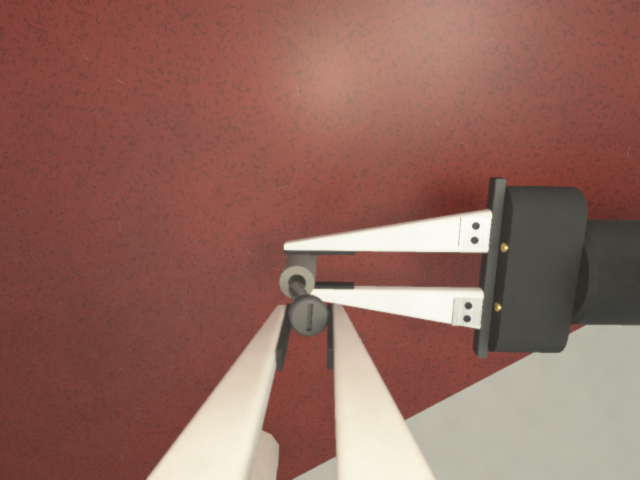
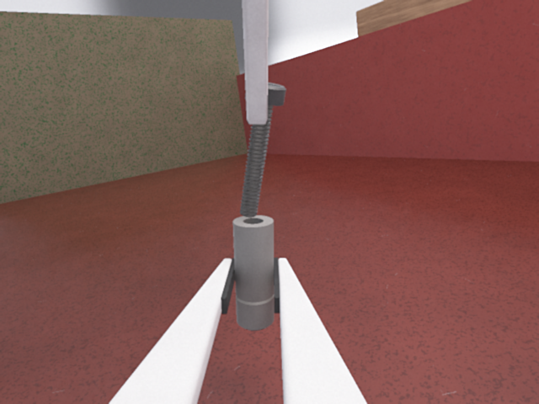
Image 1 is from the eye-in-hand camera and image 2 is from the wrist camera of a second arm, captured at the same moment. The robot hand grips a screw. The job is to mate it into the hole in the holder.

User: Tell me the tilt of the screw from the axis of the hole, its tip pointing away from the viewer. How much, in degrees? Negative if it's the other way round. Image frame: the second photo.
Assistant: +10
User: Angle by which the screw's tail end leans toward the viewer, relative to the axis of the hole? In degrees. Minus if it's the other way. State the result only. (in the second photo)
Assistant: +10
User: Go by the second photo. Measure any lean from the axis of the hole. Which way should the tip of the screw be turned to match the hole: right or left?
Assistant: Right
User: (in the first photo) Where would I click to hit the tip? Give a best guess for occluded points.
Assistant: [296, 289]
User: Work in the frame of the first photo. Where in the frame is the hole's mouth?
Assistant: [297, 282]
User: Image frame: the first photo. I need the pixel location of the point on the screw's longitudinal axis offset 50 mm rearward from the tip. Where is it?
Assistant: [307, 313]
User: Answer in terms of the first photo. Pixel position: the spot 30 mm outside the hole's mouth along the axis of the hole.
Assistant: [292, 305]
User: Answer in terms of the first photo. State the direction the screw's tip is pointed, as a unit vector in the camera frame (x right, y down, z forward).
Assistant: [-0.17, -0.08, 0.98]
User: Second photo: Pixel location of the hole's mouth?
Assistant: [253, 220]
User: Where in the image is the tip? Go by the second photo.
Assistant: [248, 213]
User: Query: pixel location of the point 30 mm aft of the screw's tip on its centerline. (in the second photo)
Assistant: [257, 149]
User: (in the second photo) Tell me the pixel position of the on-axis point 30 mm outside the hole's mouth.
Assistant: [251, 154]
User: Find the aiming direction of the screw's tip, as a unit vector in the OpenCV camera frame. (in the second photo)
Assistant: [-0.16, 0.90, 0.40]
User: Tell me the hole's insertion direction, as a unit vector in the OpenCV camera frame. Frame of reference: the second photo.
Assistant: [0.00, 0.97, 0.25]
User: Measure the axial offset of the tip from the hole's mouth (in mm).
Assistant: 3.3 mm
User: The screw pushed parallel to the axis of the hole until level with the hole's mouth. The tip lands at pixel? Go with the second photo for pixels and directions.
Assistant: [248, 220]
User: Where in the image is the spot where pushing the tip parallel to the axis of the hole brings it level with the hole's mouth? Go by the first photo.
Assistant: [296, 286]
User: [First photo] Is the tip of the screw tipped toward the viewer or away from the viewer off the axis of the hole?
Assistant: away
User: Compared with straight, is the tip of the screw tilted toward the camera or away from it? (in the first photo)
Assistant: The tip is tilted 11° away from the camera.
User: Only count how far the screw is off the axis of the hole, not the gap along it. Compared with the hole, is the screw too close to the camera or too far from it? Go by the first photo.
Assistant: Too far
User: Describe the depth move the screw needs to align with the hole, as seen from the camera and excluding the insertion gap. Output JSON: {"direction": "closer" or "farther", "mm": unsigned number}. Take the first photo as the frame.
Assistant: {"direction": "closer", "mm": 2.2}
